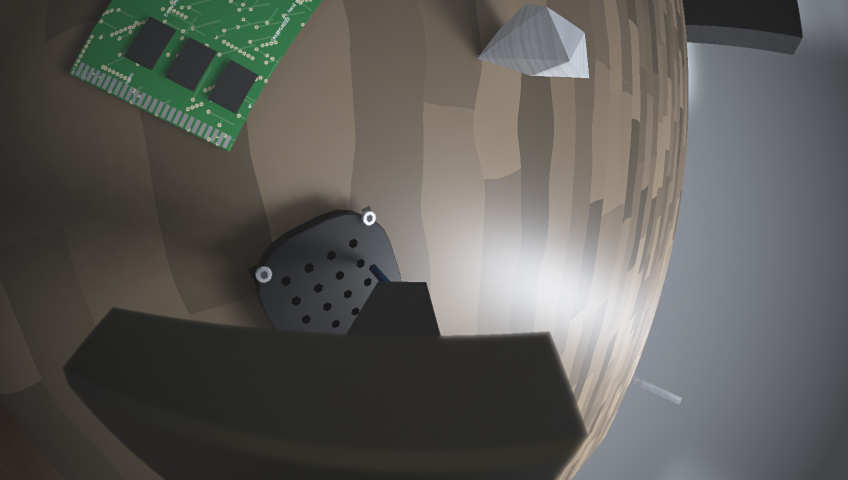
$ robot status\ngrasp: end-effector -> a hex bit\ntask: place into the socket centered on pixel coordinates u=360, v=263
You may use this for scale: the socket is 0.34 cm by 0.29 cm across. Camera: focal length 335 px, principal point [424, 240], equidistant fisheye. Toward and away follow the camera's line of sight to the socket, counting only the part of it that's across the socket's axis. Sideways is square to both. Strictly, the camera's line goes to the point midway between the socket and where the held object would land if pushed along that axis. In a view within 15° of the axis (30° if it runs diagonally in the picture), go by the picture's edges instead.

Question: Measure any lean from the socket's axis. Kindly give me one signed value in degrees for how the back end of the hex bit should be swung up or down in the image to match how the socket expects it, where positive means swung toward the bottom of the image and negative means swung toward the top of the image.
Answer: -10°

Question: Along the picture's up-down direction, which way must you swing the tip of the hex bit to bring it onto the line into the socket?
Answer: Downward

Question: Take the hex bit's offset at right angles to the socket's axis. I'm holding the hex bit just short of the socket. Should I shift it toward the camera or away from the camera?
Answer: I should shift it toward the camera.

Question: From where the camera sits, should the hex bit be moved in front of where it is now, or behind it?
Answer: in front
